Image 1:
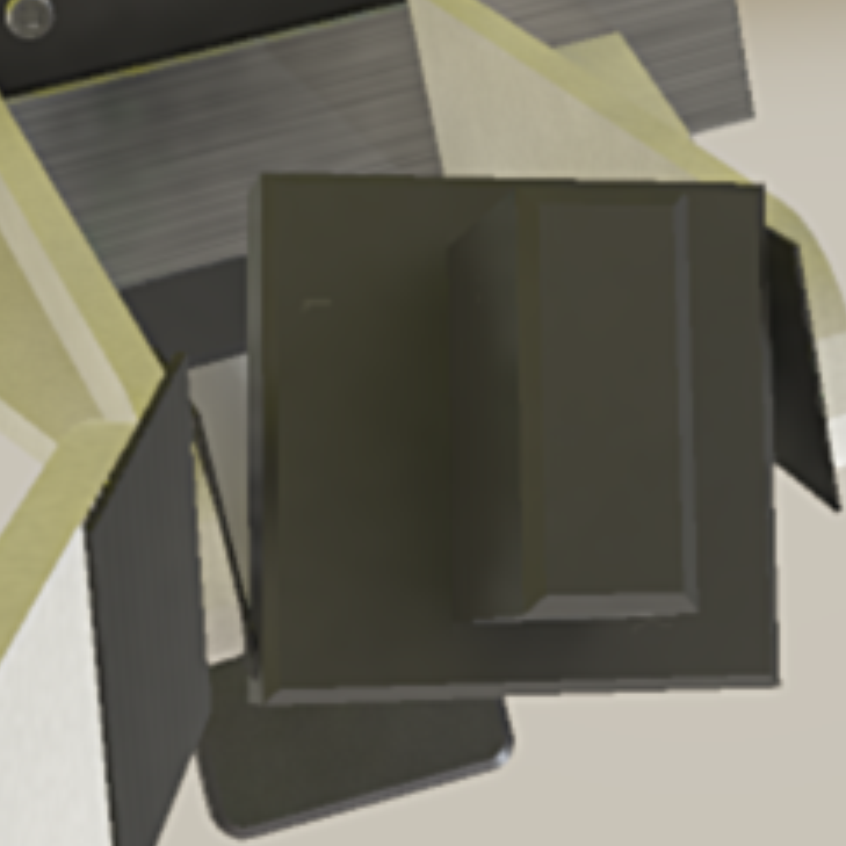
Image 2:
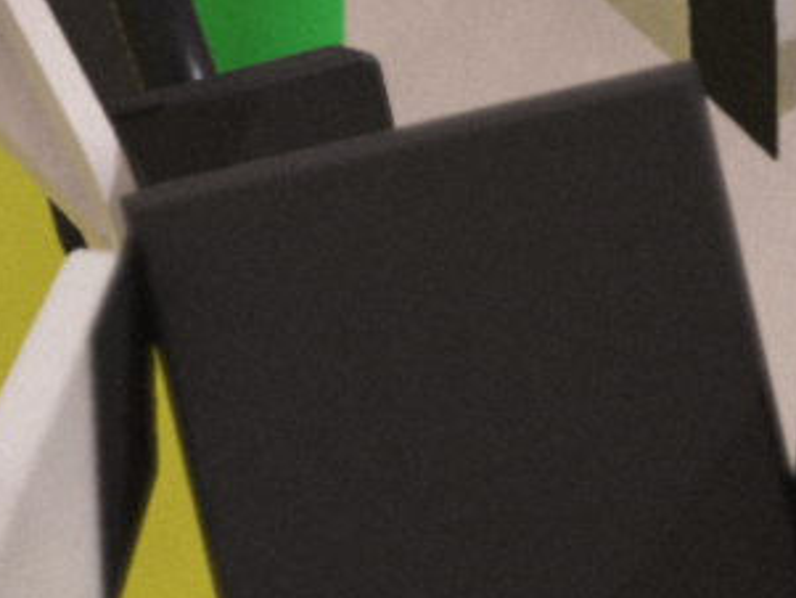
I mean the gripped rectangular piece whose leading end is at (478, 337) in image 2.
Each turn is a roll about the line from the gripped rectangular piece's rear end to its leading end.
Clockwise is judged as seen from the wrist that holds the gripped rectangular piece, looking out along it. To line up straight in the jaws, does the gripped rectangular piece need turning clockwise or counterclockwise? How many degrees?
16 deg clockwise
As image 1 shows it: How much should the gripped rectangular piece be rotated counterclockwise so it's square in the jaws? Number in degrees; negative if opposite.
16
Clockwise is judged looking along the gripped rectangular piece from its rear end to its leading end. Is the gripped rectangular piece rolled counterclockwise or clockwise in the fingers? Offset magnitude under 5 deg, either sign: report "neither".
Counterclockwise
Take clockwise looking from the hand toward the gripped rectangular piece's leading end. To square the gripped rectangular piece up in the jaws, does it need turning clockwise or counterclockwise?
Clockwise
